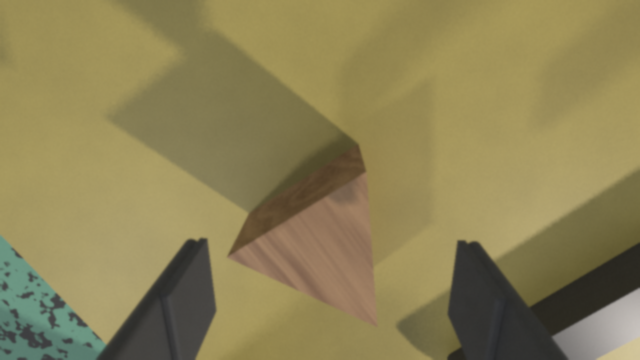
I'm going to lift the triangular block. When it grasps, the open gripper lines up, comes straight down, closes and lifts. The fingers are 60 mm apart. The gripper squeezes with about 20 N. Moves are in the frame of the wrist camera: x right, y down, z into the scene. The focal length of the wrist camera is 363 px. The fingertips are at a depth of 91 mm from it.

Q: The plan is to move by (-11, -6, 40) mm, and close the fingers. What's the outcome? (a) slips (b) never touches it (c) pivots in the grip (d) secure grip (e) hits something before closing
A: d
